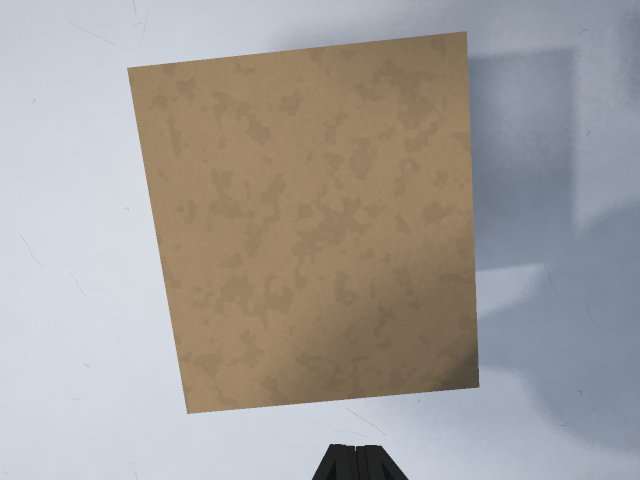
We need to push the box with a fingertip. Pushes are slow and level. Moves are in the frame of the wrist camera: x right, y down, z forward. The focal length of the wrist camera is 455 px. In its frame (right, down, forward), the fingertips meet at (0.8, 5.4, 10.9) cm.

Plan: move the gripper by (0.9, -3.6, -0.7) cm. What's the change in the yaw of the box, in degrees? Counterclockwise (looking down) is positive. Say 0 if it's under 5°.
10
